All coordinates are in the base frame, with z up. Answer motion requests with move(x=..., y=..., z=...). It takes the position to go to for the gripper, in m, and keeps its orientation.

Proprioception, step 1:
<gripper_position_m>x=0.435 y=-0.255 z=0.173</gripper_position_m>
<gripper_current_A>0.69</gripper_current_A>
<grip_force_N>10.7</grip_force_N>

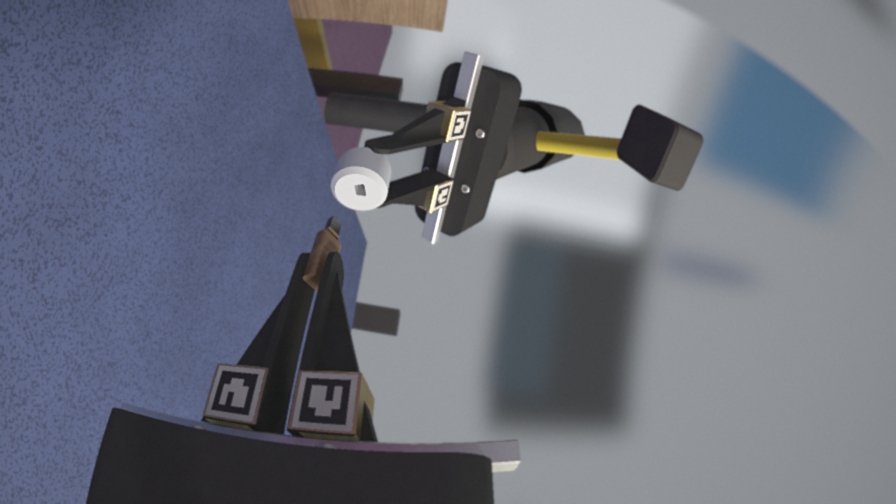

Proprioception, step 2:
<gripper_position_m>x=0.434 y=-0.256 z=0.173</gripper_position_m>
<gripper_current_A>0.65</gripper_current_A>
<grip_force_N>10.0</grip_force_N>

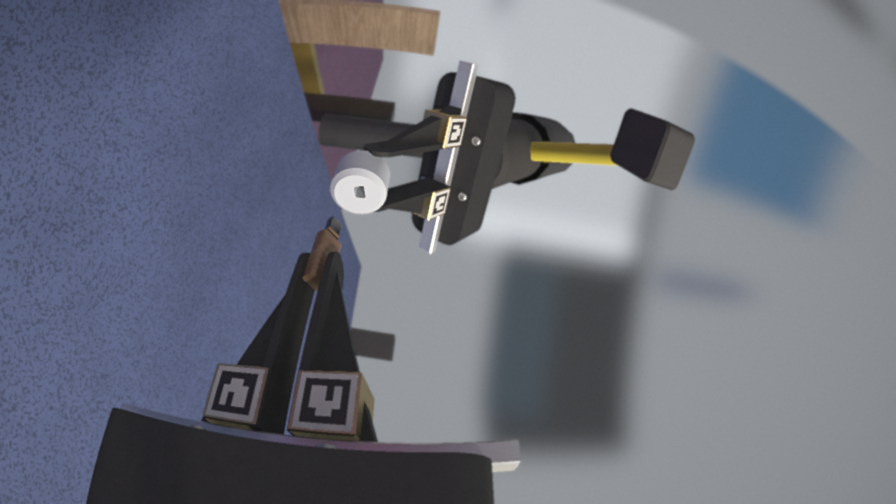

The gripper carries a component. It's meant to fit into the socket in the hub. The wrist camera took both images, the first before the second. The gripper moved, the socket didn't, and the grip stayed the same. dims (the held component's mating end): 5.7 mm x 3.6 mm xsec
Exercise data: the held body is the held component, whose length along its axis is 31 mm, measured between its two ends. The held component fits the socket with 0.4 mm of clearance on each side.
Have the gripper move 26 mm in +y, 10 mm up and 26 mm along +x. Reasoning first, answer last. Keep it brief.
Now at x=0.434 y=-0.256 z=0.173
Move by x=0.026 y=0.026 z=0.010
x: 0.434 + 0.026 = 0.460
y: -0.256 + 0.026 = -0.230
z: 0.173 + 0.010 = 0.183
Answer: move(x=0.460, y=-0.230, z=0.183)
